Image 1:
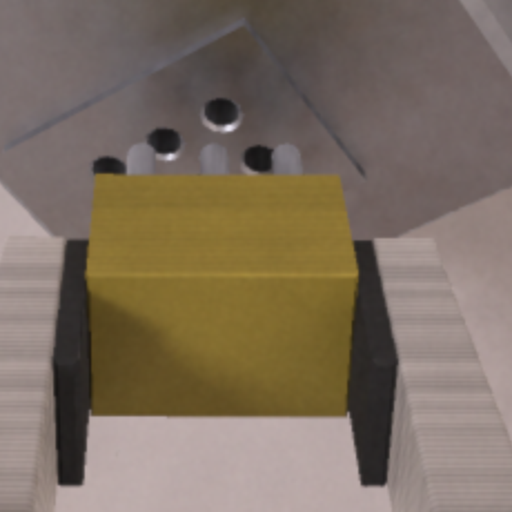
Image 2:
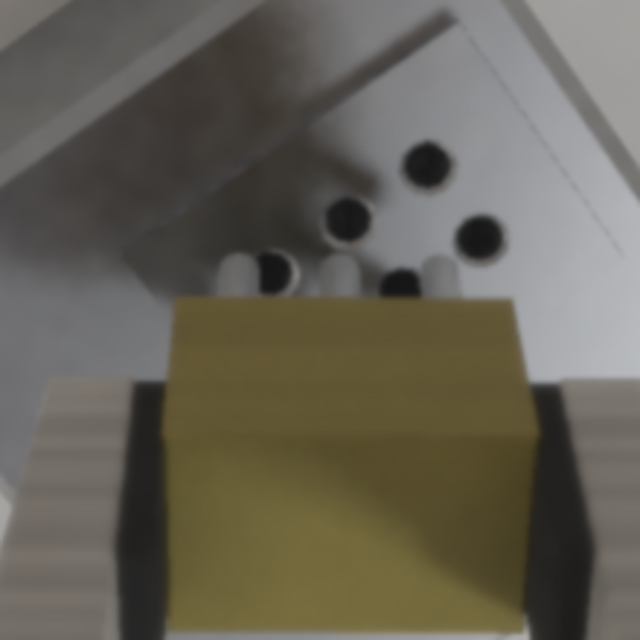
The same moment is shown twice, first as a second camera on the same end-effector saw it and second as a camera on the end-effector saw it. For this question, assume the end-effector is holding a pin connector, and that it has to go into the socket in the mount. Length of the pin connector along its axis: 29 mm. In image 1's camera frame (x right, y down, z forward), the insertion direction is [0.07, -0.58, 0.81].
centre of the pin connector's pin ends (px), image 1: (213, 186)
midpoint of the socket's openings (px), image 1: (183, 167)
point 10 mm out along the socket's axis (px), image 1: (177, 224)
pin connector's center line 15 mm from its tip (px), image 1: (216, 263)
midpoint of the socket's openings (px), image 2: (375, 258)
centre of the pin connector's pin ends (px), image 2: (338, 313)
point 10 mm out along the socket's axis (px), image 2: (390, 305)
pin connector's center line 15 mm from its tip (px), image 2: (343, 421)
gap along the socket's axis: 5.9 mm
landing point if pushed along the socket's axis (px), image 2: (331, 285)
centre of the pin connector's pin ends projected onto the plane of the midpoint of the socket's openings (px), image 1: (216, 153)

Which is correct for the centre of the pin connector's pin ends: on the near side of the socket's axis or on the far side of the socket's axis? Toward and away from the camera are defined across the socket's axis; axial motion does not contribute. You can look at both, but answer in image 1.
near side

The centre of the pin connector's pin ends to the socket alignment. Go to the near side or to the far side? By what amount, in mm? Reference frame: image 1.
2.5 mm to the far side

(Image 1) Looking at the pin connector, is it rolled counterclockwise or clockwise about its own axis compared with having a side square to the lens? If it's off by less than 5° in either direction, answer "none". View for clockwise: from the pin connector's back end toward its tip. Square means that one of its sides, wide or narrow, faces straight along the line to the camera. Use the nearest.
none

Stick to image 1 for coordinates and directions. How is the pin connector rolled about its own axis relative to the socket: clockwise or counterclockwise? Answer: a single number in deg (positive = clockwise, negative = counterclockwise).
35.0

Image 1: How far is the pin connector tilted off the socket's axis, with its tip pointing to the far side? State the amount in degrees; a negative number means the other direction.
8.8

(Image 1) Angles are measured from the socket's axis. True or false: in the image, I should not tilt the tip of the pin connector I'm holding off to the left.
True

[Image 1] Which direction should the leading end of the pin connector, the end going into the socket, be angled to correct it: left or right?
right

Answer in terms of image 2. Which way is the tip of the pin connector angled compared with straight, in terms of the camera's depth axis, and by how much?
Toward the camera, 7.2°

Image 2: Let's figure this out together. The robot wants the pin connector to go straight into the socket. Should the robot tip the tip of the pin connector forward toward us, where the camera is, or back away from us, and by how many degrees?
Back away from us, 7.2 degrees.
